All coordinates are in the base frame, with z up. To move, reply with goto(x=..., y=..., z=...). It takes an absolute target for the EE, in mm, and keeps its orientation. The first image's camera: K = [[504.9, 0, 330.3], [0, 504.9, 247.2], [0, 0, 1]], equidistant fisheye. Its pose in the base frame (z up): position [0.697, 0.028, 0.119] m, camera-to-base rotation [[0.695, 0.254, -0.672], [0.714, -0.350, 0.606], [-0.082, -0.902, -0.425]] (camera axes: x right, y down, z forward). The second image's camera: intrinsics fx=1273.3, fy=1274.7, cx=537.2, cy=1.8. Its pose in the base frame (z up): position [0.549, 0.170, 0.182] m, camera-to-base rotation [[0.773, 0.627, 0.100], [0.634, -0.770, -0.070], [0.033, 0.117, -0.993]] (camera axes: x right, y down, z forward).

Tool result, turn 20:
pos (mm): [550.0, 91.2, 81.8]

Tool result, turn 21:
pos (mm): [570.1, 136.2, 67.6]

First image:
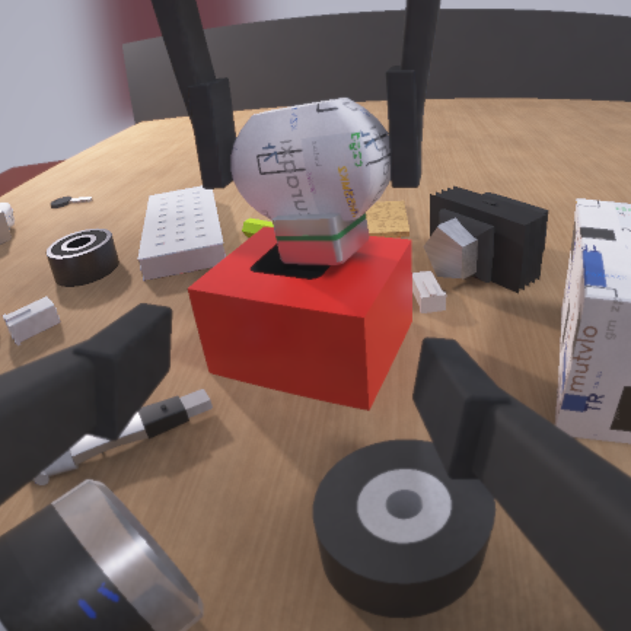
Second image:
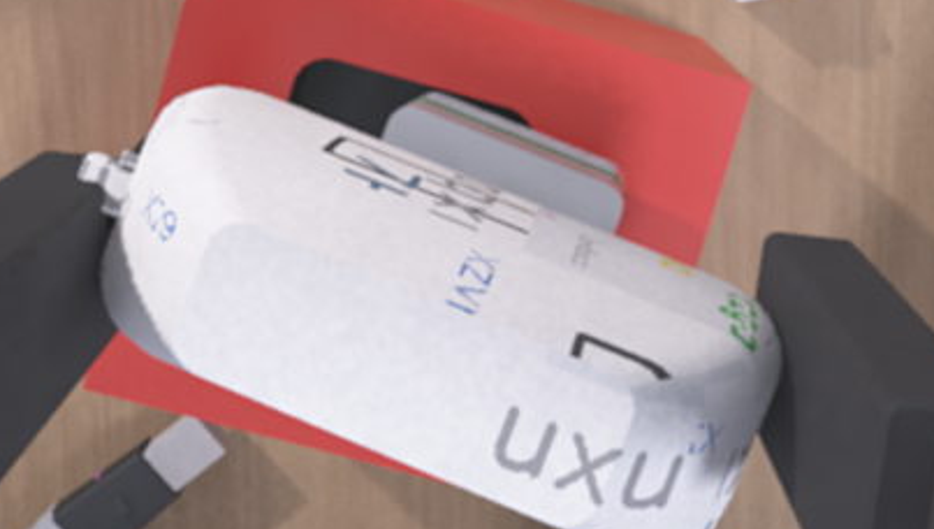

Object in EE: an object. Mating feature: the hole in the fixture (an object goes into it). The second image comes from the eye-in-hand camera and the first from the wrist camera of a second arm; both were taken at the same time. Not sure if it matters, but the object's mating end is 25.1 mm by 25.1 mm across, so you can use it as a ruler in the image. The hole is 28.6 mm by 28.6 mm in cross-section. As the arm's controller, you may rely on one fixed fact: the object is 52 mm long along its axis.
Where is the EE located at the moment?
[570.1, 136.2, 67.6]

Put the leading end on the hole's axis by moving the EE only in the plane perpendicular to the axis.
goto(x=559.8, y=130.9, z=67.6)

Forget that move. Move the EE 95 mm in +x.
goto(x=665.1, y=136.2, z=67.6)

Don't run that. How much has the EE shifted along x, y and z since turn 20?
[20.1, 45.0, -14.2]
